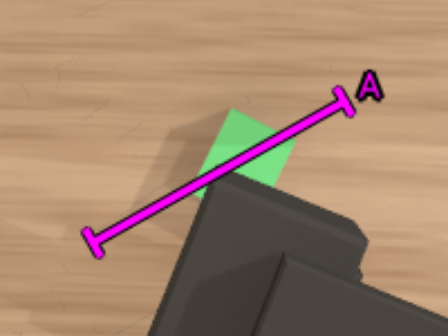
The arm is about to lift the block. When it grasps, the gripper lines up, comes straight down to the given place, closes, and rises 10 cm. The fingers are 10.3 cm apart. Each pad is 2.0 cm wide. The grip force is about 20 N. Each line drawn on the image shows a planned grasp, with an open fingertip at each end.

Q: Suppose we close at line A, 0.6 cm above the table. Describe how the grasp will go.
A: It's held firmly, and lifts cleanly.
